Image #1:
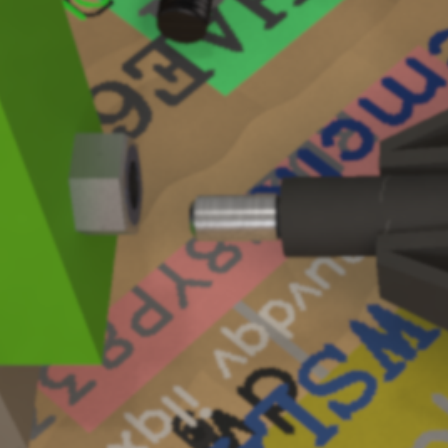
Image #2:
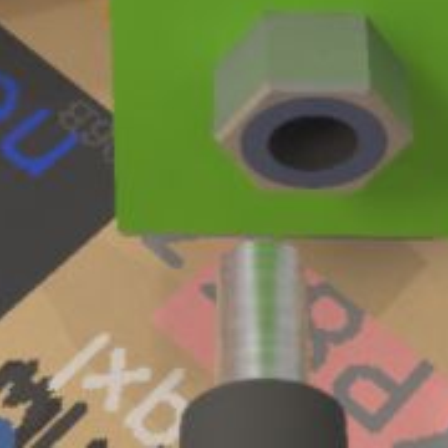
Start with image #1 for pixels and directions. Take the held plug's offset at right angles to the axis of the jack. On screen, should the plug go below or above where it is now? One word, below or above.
above

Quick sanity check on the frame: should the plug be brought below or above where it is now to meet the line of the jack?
Above

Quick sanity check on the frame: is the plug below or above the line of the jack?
Below
